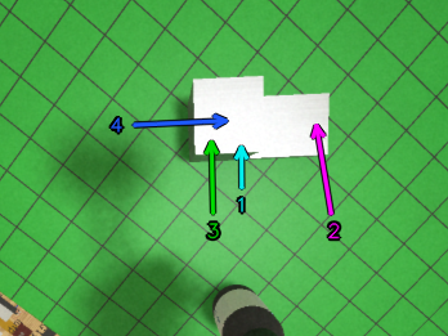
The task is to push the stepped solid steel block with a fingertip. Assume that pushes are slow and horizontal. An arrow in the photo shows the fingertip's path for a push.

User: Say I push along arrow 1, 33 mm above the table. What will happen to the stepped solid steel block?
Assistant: It slides along with almost no turn.

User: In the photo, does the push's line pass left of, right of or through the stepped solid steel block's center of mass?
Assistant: Through it

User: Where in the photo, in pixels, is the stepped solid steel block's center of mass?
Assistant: (239, 126)

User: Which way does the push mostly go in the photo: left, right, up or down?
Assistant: up

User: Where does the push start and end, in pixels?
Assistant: From (241, 187) to (241, 147)
